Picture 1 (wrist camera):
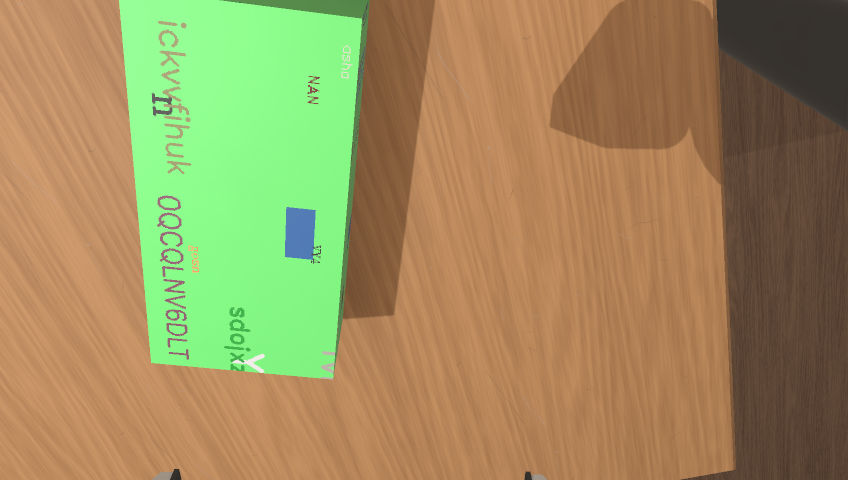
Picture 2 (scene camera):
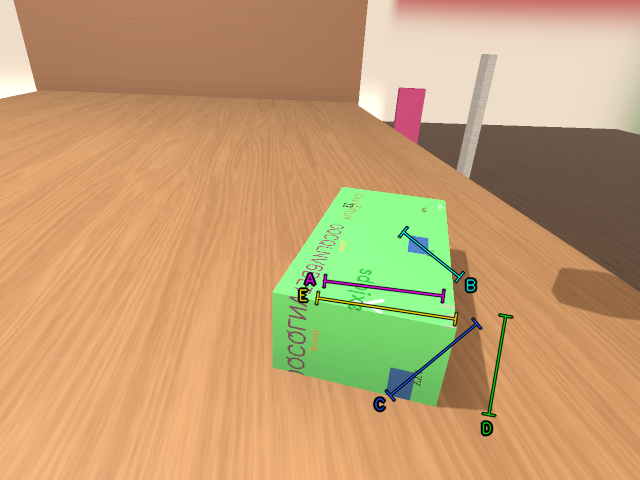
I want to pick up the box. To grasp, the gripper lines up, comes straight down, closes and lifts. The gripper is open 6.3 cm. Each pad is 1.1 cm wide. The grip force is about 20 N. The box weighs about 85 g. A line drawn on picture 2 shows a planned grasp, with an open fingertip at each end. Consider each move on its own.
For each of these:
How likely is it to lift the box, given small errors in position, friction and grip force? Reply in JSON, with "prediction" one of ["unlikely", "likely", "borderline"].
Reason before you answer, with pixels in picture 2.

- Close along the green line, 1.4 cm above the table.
Open fingertips: (488, 414) and (505, 316)
Way in: clear.
Between the pads: nothing. They close 1.2 cm to the side of it.
Answer: {"prediction": "unlikely"}

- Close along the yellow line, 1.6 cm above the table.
Open fingertips: (317, 298) and (455, 319)
Way in: a finger hits the box at (315, 263).
Answer: {"prediction": "unlikely"}
